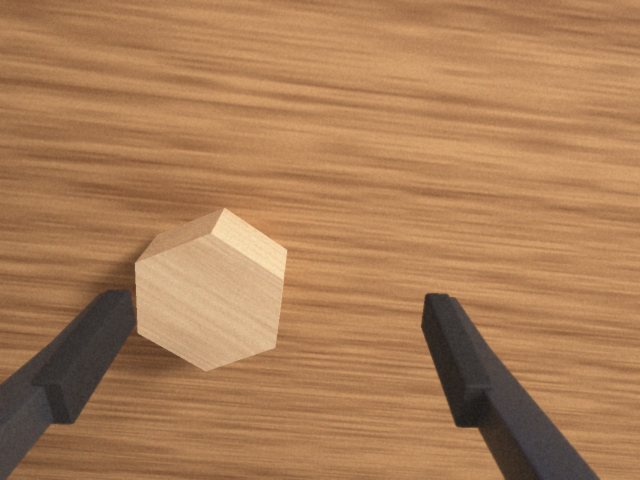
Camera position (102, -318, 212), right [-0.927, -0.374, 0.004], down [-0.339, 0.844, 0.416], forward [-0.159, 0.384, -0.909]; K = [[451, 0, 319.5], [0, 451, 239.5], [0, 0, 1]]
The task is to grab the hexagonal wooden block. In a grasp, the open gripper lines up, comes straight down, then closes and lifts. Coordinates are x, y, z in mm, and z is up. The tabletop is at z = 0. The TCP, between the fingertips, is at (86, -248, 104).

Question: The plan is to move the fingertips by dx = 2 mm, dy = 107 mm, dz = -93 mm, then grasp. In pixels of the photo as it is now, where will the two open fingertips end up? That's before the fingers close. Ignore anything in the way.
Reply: (151, 365) and (296, 366)

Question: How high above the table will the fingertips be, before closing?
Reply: 12 mm

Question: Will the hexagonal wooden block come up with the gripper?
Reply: No.
